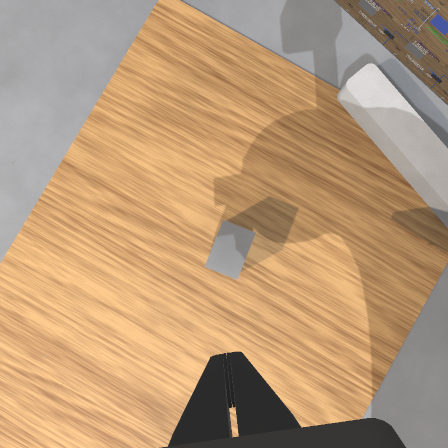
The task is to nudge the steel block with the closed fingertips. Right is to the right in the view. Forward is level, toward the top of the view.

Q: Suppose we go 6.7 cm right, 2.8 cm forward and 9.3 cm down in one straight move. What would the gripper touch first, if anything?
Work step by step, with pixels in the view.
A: Path of the gripper's tip: (226, 355) to (321, 275)
Height above the table: 13.4 cm to 4.1 cm
Nothing is in the way.
Answer: Nothing
